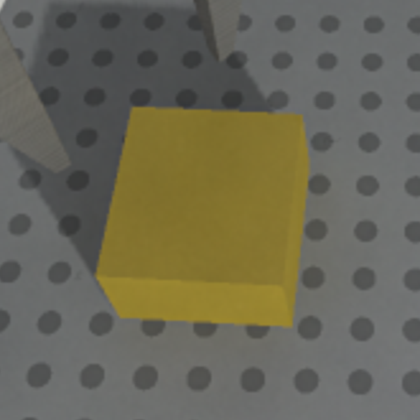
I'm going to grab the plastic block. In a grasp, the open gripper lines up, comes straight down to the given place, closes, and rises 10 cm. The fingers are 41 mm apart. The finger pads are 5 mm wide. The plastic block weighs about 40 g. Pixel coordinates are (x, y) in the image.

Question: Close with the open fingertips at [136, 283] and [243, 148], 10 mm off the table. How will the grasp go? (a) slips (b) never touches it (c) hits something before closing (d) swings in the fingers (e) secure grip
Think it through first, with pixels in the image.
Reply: Way in: a finger hits the plastic block at [247, 114].
Answer: c
